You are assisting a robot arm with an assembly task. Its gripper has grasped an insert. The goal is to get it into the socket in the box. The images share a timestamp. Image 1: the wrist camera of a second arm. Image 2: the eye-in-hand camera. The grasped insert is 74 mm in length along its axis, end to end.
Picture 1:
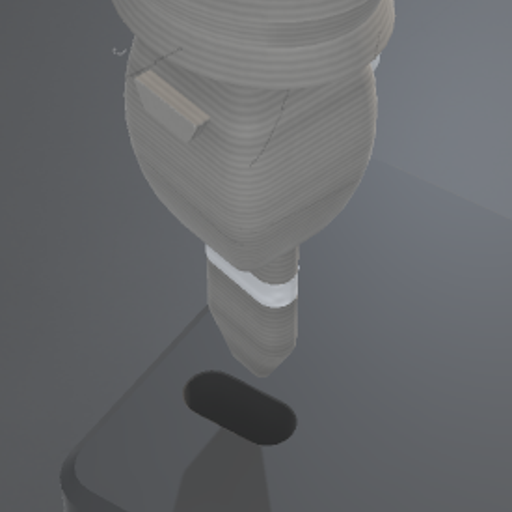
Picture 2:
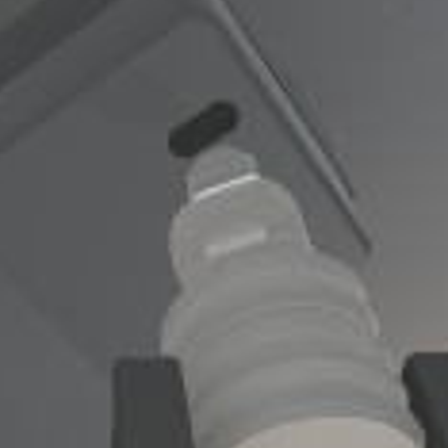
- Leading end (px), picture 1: (252, 361)
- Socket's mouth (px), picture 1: (239, 407)
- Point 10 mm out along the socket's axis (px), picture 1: (238, 341)
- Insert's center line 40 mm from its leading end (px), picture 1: (250, 43)
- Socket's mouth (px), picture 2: (203, 130)
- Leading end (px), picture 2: (215, 154)
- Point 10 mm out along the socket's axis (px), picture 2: (211, 159)
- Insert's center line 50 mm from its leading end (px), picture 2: (268, 348)
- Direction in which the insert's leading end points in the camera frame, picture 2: [0.00, -0.63, 0.78]
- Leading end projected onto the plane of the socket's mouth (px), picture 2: (211, 141)
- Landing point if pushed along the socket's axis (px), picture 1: (252, 391)
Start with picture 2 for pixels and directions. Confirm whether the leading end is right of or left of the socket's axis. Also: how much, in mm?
Right, 0.8 mm
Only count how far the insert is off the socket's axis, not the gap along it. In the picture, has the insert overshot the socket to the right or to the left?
It has overshot to the right.
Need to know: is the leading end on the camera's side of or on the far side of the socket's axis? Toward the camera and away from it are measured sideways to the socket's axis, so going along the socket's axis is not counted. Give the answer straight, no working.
Far side
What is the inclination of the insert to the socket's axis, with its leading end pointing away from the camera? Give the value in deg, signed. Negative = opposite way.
0
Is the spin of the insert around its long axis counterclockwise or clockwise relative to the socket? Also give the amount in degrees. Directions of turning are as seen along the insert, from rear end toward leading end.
Clockwise, 15 degrees
